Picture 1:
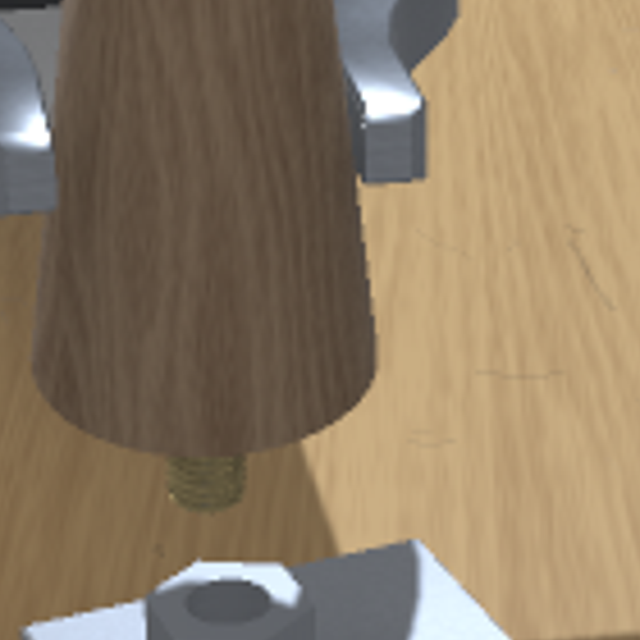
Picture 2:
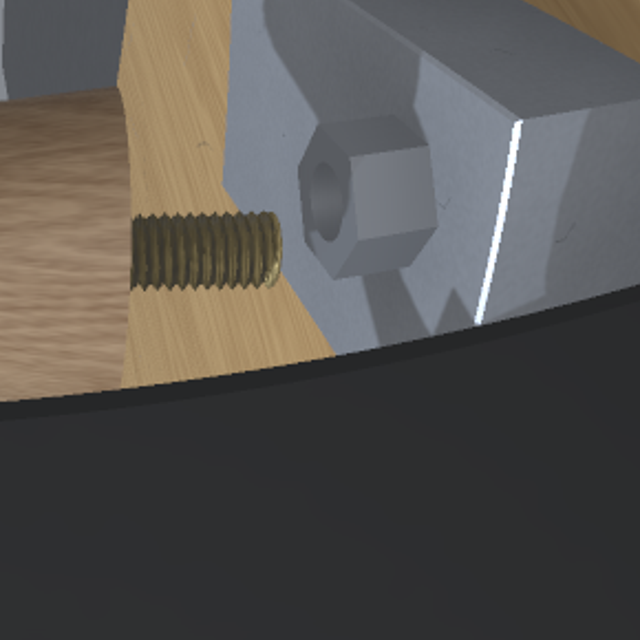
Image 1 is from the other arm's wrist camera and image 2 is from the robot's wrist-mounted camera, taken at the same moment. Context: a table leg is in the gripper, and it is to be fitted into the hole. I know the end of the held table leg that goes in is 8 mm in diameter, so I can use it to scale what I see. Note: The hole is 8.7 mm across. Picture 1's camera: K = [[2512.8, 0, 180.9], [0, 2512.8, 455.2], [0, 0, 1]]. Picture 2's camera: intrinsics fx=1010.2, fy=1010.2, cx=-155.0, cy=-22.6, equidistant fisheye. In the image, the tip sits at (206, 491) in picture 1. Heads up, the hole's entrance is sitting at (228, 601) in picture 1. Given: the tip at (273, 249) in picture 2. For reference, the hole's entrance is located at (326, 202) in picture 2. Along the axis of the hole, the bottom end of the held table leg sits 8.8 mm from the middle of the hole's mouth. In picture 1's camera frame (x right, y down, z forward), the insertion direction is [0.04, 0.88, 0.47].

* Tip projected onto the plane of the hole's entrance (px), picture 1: (209, 567)
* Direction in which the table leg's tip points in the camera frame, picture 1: [0.02, 0.80, 0.60]
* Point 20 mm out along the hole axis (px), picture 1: (221, 421)
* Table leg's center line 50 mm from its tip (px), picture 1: (198, 38)
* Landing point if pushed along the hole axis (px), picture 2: (350, 237)
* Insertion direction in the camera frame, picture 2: [1.00, -0.07, -0.04]
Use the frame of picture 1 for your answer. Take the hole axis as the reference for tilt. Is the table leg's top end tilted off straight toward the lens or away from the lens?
Toward the lens, 8 degrees.
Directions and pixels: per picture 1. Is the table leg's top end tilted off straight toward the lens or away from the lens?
Toward the lens, 8 degrees.
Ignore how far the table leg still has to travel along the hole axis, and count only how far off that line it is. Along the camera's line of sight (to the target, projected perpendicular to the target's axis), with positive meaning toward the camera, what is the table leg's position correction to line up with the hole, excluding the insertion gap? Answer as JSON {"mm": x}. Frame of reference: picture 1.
{"mm": 6.6}
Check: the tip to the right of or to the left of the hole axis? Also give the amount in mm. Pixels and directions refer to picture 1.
Left, 1.7 mm
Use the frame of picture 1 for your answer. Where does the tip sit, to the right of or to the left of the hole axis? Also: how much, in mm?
Left, 1.7 mm
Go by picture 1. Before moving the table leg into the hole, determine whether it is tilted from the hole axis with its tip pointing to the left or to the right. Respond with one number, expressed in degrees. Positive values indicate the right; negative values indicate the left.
-1
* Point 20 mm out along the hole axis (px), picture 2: (151, 224)
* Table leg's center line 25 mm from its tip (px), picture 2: (27, 251)
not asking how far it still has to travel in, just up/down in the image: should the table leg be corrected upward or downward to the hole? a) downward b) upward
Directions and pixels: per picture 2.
b
